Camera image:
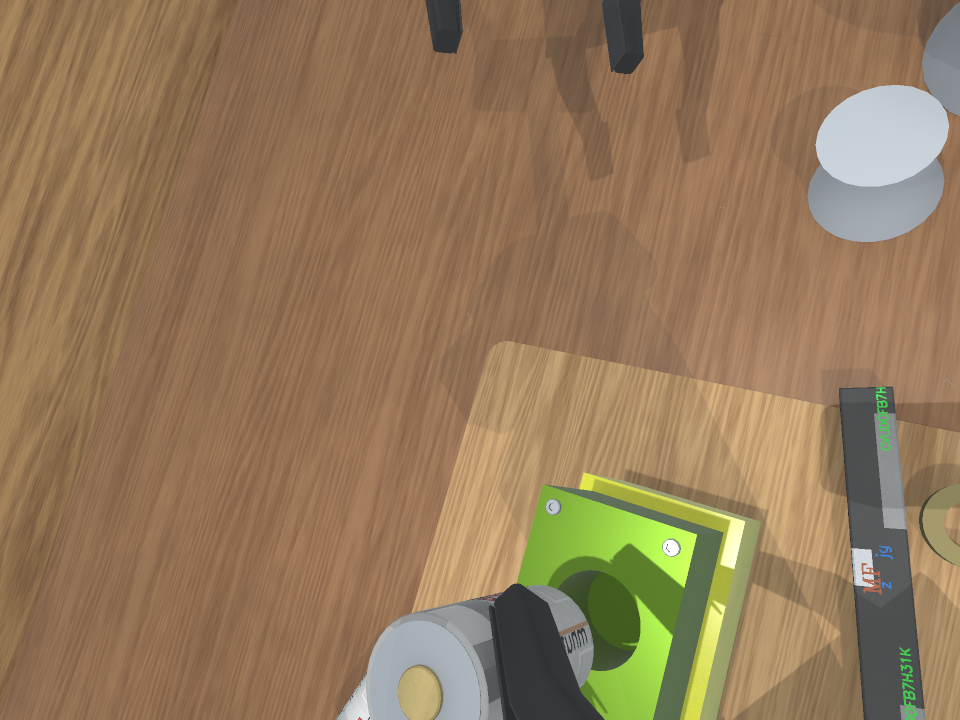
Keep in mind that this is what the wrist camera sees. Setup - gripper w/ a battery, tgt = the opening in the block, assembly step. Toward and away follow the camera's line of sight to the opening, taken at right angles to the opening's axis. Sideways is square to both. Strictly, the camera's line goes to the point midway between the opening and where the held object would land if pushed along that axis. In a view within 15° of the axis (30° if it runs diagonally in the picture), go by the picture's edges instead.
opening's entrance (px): [594, 619]
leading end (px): [542, 641]
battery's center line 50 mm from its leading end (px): [422, 693]
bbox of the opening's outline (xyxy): [551, 570, 640, 671]
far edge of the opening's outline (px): [554, 635]
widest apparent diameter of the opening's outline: 103 px
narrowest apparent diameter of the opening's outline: 87 px
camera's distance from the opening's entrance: 18.8 cm
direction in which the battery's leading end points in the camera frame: [0.51, 0.21, 0.84]
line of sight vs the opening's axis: 21°
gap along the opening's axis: 30.1 mm
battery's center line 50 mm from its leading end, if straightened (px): [426, 689]
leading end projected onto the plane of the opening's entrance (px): [585, 624]
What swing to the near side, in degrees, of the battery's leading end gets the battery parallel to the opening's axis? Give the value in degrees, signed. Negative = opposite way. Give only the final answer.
-1
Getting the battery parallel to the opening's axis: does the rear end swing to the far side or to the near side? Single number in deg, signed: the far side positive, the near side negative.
-1
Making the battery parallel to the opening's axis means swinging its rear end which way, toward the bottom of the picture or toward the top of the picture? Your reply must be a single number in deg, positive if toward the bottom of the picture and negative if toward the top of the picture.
0
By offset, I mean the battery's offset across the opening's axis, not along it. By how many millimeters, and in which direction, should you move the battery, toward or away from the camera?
2.9 mm toward the camera
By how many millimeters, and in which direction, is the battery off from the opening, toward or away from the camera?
2.9 mm away from the camera
